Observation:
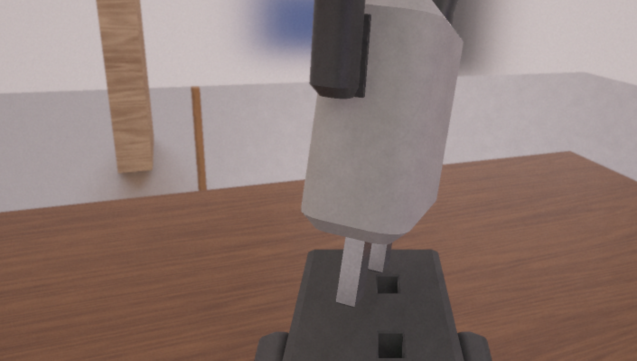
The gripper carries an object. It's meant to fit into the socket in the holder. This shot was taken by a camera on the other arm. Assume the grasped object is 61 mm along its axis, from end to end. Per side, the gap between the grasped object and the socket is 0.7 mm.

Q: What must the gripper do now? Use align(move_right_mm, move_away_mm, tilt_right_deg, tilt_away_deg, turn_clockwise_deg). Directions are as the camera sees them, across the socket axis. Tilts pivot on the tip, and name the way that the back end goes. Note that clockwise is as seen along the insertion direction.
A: align(5.6, -0.4, -9, -12, -17)
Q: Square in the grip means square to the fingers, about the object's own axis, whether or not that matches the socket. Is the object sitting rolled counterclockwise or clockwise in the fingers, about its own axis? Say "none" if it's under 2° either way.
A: Counterclockwise
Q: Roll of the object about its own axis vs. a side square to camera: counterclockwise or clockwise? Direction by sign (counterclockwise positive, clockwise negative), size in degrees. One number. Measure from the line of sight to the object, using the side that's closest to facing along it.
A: -13
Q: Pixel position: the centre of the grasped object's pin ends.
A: (365,283)
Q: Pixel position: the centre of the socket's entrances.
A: (389,311)
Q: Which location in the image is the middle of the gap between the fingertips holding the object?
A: (393,87)
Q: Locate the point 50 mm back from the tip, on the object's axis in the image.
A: (399,62)
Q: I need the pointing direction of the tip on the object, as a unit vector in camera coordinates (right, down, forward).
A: [-0.15, 0.98, 0.11]
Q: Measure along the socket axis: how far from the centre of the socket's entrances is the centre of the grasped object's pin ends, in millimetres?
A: 7.1 mm
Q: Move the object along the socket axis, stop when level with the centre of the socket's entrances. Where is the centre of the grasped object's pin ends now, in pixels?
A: (365,309)
